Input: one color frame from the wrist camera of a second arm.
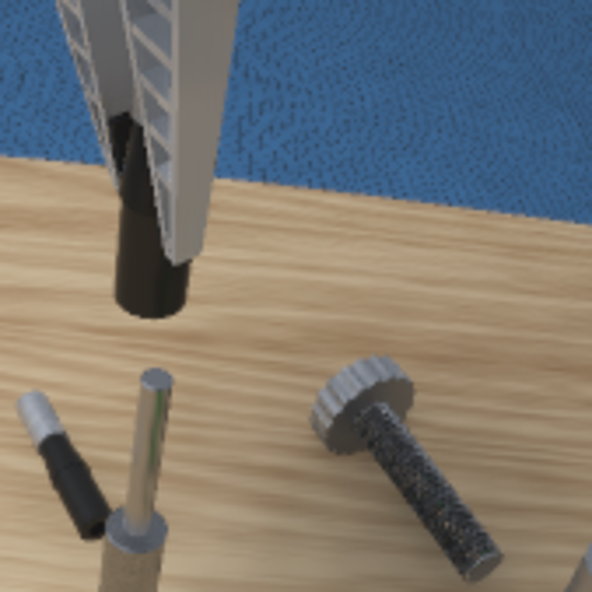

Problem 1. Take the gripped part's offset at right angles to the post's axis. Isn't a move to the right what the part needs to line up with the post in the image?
Yes

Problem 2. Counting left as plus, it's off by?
3.2 mm

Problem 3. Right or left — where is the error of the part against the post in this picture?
Left
